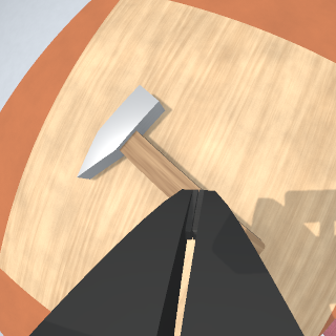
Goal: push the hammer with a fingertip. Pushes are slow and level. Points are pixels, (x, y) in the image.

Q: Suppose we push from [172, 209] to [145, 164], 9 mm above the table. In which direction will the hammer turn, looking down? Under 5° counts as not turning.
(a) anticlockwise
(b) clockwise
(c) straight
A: a
